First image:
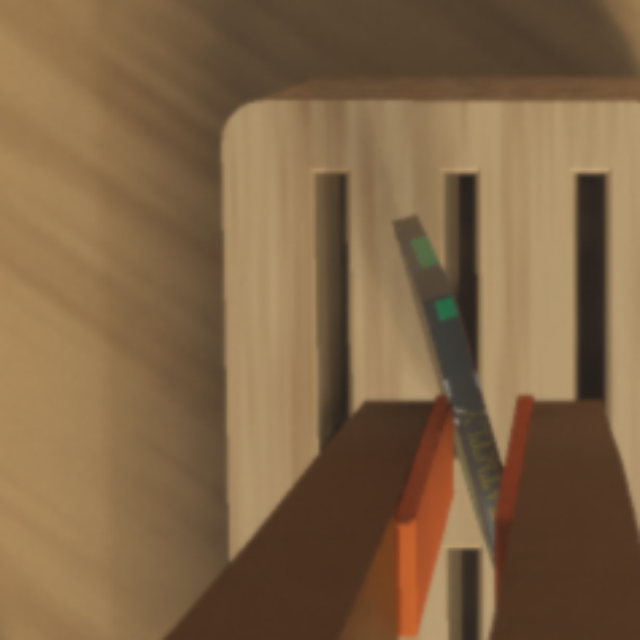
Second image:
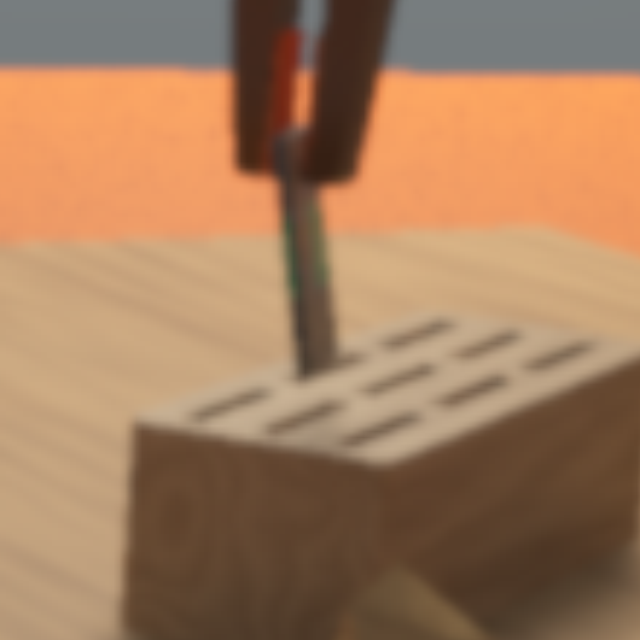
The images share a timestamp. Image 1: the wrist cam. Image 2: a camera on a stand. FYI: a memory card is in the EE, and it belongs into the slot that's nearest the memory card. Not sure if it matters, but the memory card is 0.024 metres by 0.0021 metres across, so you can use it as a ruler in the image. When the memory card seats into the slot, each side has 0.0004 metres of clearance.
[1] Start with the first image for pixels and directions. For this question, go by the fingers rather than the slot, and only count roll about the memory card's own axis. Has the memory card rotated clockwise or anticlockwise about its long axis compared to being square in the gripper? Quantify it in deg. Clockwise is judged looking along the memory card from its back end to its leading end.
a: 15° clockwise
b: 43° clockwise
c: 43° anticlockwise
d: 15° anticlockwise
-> d
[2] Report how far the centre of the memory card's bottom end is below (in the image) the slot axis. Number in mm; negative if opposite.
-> 2
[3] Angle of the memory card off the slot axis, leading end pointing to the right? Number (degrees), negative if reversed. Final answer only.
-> -12
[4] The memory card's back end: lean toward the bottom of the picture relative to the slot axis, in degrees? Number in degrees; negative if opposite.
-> 0
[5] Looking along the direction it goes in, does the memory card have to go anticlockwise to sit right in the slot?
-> No
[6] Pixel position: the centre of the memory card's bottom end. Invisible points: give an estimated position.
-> [443, 356]
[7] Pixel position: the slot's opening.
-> [460, 315]
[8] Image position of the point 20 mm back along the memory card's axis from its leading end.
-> [468, 424]
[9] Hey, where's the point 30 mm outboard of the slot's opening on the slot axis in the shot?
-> [416, 411]
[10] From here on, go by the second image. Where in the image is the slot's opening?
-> [303, 417]
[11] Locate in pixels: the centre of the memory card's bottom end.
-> [318, 366]
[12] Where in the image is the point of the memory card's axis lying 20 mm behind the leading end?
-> [302, 219]
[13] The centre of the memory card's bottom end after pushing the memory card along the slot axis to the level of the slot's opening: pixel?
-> [314, 415]
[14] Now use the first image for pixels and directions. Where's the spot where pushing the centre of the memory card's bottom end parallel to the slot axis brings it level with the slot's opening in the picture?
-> [452, 337]
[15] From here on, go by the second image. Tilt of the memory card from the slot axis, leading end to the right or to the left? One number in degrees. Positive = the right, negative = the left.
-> 11
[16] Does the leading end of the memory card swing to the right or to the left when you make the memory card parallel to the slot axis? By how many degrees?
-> 11° left
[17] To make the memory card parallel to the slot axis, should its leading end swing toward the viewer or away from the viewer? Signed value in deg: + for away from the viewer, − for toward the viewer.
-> 5
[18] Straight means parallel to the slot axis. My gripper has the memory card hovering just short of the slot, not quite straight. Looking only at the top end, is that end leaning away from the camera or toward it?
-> Away from the camera.
